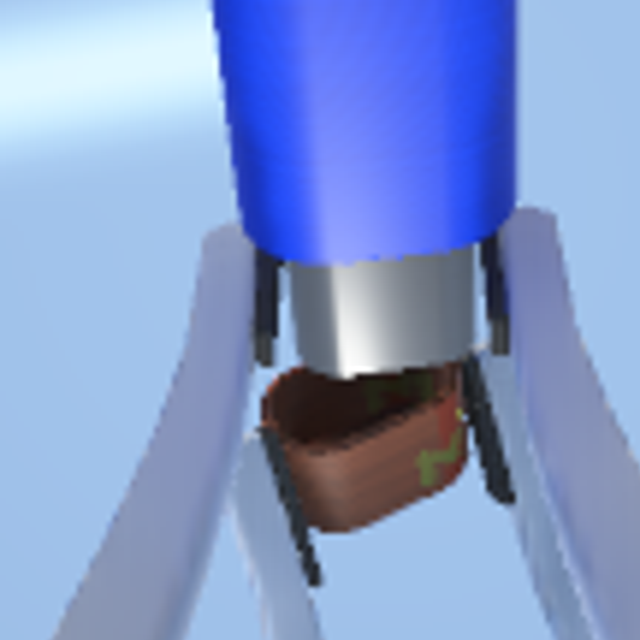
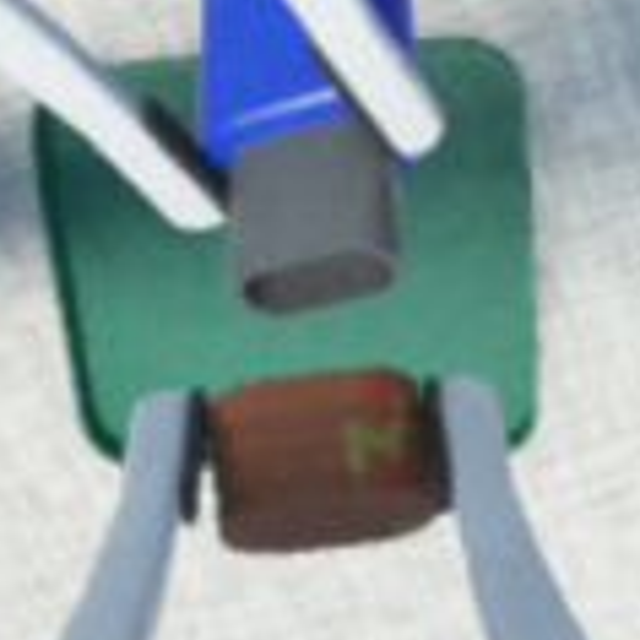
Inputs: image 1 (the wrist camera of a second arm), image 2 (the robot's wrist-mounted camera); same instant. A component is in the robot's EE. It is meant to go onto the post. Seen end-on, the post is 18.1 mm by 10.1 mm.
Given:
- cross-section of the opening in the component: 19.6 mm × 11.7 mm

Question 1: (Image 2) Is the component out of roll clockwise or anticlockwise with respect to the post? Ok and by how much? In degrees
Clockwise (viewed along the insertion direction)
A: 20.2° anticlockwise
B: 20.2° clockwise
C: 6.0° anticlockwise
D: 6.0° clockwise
B
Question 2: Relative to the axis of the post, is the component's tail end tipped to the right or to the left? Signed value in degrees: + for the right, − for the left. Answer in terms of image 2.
4.4
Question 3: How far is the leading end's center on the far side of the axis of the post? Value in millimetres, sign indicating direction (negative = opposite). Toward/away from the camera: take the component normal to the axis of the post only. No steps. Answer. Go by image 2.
5.1
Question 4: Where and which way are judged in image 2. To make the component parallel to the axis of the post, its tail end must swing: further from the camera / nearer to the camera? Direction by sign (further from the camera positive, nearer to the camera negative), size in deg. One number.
0.4
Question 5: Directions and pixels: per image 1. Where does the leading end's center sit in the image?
(359, 386)
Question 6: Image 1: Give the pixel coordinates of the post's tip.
(386, 334)
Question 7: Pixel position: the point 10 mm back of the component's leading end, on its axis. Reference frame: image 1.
(371, 448)
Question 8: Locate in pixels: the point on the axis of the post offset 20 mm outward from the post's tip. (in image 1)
(394, 470)
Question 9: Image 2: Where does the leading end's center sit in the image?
(313, 402)
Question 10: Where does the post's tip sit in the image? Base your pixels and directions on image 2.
(317, 283)
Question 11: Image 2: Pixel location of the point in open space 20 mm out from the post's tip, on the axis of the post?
(326, 462)
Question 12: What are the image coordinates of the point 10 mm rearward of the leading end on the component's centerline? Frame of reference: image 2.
(324, 493)
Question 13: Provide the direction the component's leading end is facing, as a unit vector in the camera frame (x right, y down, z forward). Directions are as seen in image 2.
[-0.12, -0.87, 0.49]
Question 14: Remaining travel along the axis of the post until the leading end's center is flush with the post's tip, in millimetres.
11.1 mm
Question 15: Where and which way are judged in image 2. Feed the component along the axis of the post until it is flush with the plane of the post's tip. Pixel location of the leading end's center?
(309, 308)
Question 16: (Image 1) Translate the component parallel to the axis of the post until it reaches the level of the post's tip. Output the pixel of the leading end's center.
(353, 308)
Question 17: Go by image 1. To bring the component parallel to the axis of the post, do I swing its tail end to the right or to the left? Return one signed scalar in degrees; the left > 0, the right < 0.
4.1
